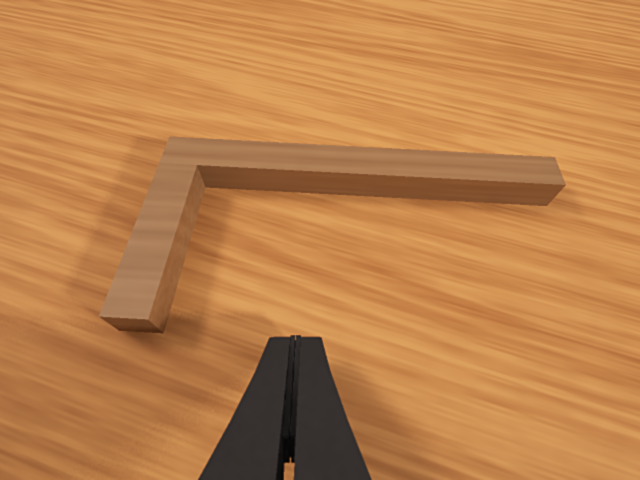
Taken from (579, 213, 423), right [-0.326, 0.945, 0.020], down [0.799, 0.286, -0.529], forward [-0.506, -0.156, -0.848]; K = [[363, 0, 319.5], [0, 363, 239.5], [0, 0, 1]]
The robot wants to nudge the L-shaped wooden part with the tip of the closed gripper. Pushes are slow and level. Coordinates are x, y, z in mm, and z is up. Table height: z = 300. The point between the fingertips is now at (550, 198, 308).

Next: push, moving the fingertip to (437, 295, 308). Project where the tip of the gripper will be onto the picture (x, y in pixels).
(601, 172)

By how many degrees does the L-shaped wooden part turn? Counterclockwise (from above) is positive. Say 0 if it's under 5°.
0
